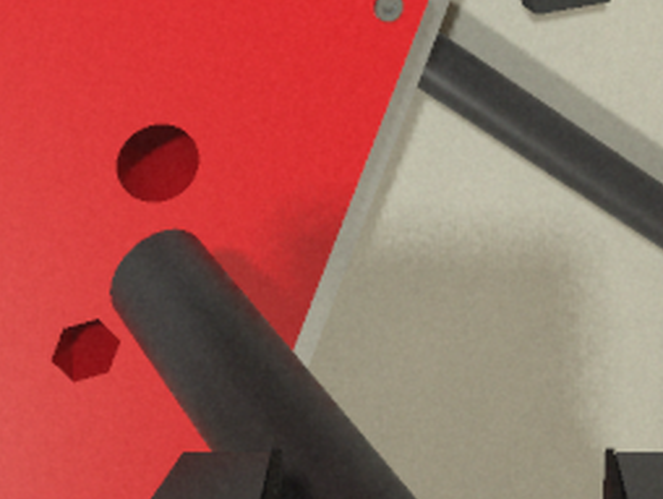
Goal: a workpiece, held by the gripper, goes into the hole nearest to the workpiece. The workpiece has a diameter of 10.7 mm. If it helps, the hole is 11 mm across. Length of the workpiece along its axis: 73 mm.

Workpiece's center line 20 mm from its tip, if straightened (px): [179, 383]
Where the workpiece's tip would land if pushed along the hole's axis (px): [132, 138]
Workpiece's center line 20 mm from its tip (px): [247, 393]
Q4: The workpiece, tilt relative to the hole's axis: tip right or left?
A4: Left
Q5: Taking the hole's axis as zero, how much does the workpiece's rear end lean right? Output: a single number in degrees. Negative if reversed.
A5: 17
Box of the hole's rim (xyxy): [116, 124, 199, 202]
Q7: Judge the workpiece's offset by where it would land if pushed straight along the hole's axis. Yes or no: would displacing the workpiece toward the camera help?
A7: No
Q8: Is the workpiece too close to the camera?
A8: Yes.
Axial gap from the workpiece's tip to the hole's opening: 38.2 mm
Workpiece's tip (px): [159, 276]
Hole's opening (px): [158, 163]
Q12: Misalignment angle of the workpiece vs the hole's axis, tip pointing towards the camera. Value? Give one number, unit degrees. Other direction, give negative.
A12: 12
